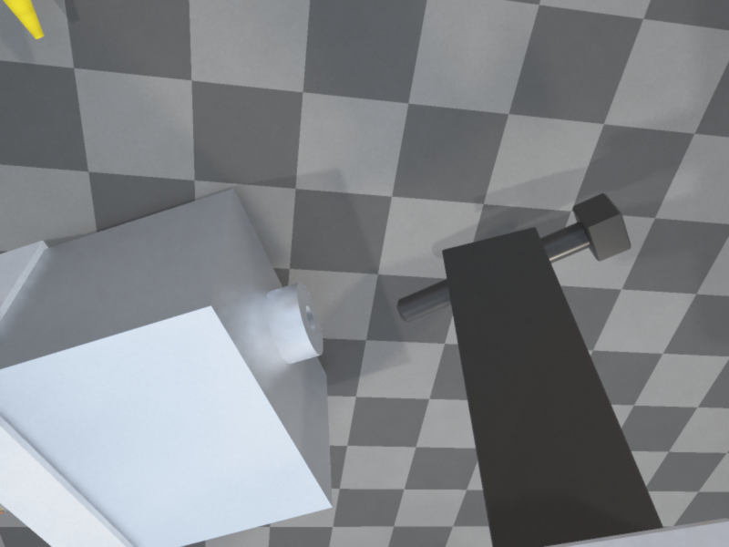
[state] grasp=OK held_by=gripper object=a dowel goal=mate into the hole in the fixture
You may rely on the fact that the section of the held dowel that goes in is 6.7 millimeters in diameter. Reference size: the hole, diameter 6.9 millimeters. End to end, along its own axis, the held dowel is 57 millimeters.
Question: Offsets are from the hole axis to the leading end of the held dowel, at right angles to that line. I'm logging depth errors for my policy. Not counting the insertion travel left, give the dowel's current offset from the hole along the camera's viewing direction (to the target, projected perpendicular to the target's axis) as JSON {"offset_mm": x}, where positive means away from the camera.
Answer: {"offset_mm": -2}
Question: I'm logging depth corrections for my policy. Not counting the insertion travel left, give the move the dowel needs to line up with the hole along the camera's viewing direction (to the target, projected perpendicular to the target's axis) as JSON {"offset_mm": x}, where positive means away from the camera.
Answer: {"offset_mm": 2}
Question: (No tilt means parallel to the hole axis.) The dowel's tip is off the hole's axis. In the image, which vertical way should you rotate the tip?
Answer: Up
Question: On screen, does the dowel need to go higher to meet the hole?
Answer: Yes
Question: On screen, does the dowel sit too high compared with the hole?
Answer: No
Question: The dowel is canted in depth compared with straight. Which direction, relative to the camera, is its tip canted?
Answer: Away from the camera
